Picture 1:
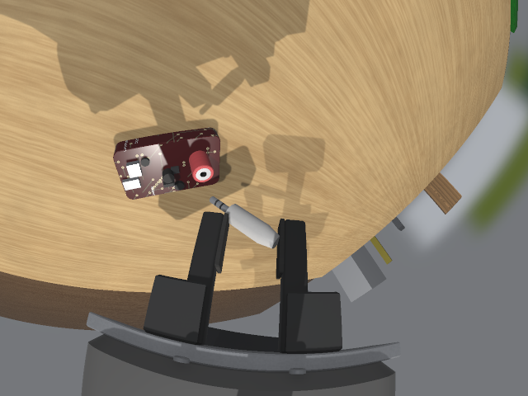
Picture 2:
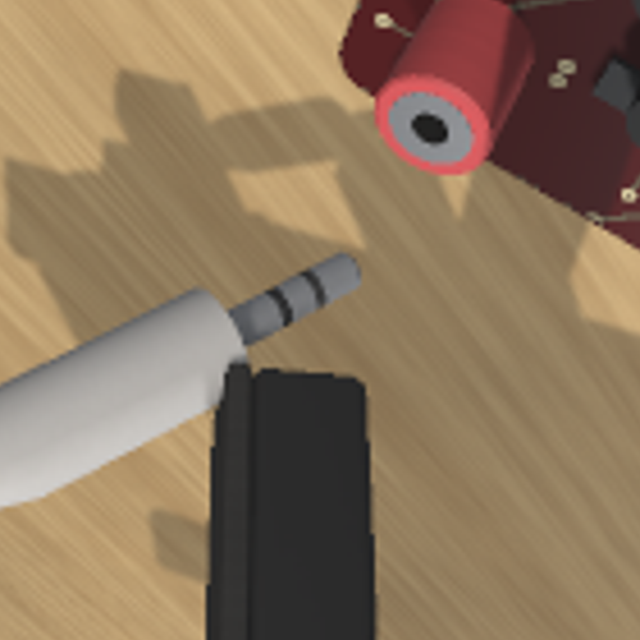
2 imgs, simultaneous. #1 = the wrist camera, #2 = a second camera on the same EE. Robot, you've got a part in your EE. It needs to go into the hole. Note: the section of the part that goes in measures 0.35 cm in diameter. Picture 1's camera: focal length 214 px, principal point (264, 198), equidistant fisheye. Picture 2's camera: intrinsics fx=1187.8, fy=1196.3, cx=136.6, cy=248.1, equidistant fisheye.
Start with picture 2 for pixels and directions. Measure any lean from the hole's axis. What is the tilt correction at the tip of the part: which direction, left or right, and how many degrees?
Left, 28.5°

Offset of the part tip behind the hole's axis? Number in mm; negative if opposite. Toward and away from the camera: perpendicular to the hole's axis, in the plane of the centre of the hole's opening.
0.0

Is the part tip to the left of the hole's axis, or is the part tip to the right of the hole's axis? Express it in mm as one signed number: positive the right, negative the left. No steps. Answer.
0.0

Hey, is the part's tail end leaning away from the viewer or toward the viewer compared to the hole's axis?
away

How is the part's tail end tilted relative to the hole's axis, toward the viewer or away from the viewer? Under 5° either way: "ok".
away
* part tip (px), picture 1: (211, 198)
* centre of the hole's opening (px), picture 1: (203, 174)
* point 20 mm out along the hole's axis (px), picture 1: (211, 199)
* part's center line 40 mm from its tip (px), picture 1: (276, 242)
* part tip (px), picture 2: (352, 267)
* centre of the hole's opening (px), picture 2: (430, 128)
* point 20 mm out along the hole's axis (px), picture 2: (350, 271)
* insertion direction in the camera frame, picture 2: [0.50, -0.68, 0.54]
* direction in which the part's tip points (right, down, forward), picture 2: [0.86, -0.41, 0.30]
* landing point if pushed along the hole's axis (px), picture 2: (430, 129)
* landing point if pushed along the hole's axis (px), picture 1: (203, 174)
